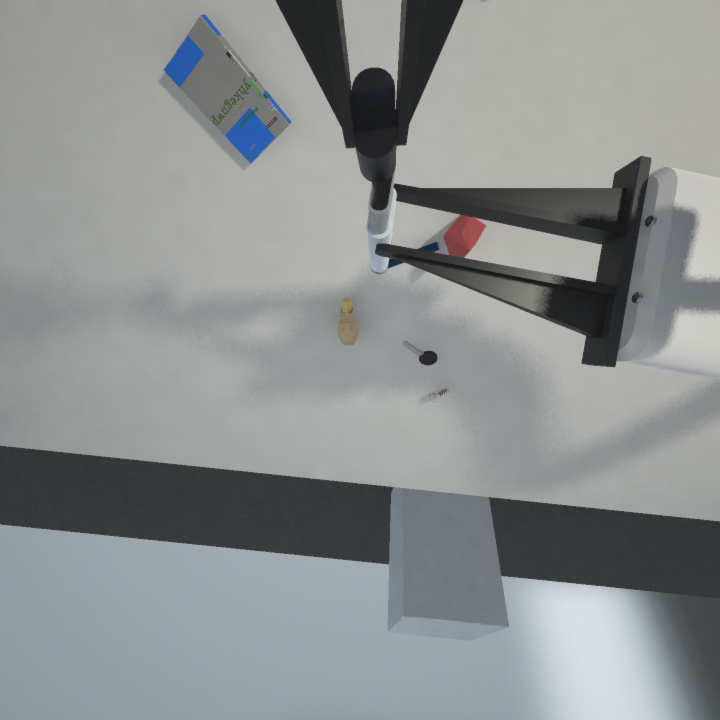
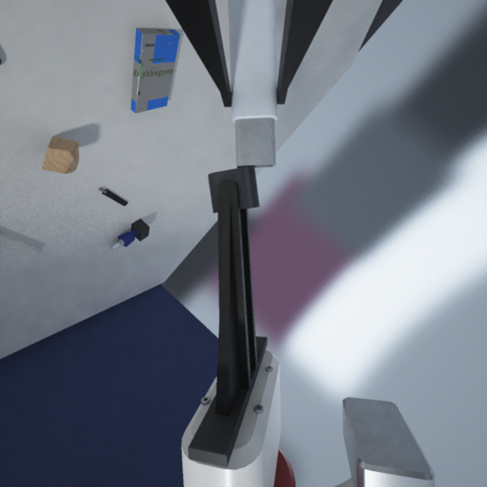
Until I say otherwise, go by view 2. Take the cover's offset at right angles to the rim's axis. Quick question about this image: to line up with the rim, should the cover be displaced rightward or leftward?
It should be displaced rightward.
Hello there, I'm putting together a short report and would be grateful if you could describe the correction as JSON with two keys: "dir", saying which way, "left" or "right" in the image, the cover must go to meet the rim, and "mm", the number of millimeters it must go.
{"dir": "right", "mm": 13.5}
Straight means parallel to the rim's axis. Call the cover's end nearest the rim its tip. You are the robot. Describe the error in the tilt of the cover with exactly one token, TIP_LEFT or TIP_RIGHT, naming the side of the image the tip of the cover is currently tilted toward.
TIP_LEFT
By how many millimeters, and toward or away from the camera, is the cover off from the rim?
4.8 mm away from the camera.
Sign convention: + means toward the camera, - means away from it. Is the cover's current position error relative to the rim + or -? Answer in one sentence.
The error is -.
